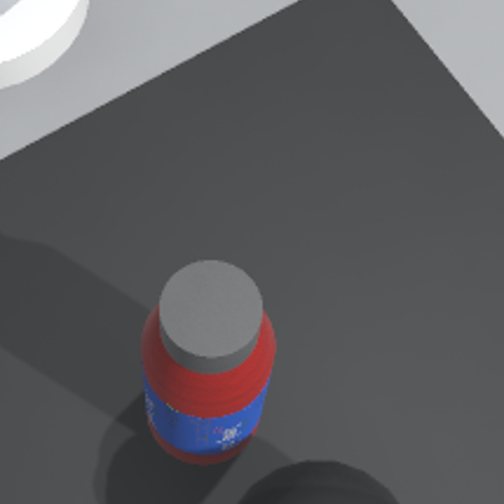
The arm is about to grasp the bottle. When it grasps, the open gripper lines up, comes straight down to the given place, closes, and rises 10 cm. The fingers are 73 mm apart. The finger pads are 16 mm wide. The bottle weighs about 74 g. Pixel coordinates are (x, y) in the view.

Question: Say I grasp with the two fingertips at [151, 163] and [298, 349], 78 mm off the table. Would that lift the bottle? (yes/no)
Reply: no
